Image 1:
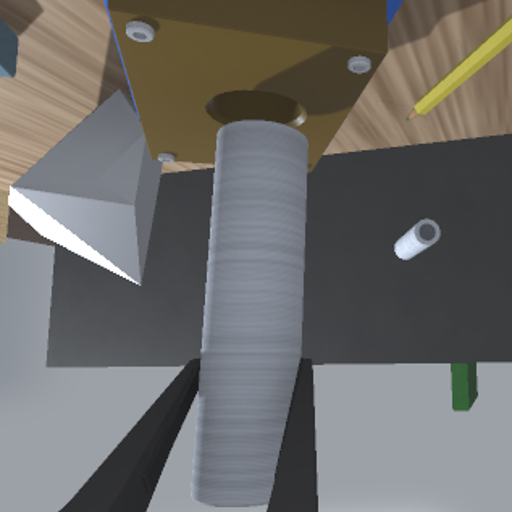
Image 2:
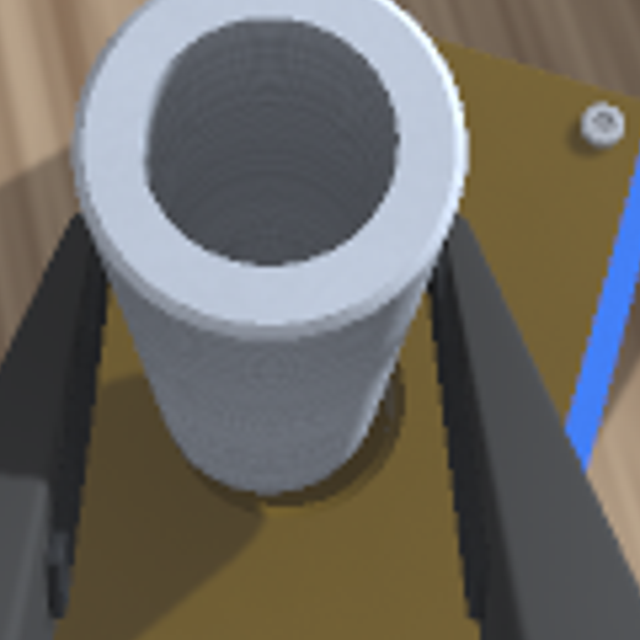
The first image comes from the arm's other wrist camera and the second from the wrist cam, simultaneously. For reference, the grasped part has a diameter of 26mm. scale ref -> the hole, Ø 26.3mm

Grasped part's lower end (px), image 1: [263, 140]
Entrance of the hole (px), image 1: [257, 113]
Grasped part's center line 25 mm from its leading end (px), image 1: [259, 222]
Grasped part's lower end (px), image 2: [268, 378]
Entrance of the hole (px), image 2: [285, 394]
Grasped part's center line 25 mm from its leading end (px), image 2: [268, 339]
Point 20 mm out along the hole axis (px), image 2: [283, 356]
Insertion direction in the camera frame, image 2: [0.02, 0.42, 0.91]
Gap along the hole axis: 8.6 mm
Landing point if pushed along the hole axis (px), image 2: [269, 394]
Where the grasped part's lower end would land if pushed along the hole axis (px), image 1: [263, 112]
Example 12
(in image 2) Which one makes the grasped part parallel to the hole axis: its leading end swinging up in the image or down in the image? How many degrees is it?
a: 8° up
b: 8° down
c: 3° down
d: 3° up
c
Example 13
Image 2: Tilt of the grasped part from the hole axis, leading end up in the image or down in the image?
Up
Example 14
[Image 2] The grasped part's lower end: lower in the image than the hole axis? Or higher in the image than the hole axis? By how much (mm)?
0.0 mm
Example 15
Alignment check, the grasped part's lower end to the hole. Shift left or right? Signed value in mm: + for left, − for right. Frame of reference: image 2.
-1.9
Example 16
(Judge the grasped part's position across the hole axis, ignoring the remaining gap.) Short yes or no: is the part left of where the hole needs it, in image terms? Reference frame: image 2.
Yes
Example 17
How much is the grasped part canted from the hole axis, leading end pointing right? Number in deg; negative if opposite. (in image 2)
-1
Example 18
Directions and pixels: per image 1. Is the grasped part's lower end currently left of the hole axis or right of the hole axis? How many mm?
1.9 mm right
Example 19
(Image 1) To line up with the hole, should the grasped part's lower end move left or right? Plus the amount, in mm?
1.9 mm left
